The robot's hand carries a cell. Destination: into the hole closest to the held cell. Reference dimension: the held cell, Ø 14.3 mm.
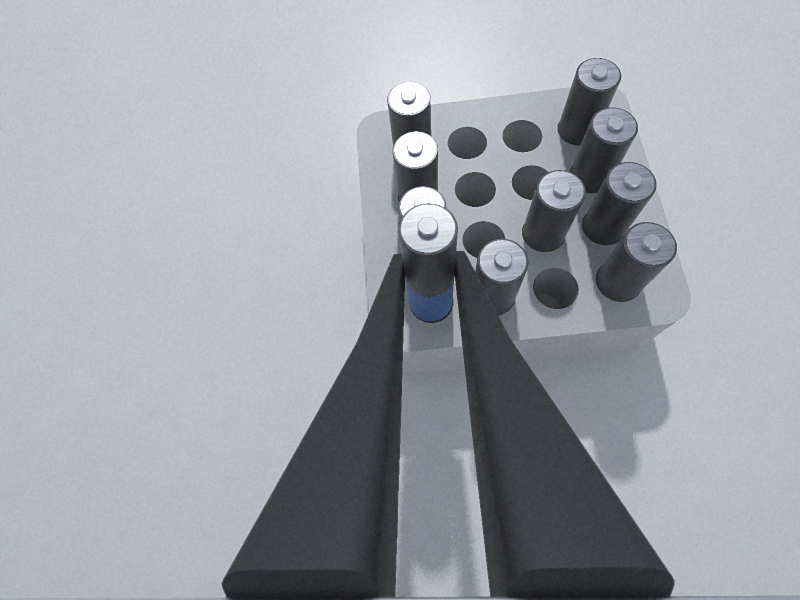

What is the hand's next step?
It's lined up and straight, so push it straight in.
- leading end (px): [430, 301]
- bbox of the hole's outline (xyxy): [409, 281, 453, 322]
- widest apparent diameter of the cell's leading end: 43 px
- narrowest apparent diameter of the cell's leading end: 40 px
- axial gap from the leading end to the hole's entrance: 0.2 mm
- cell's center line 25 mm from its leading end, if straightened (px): [429, 270]
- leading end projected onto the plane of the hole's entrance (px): [430, 301]
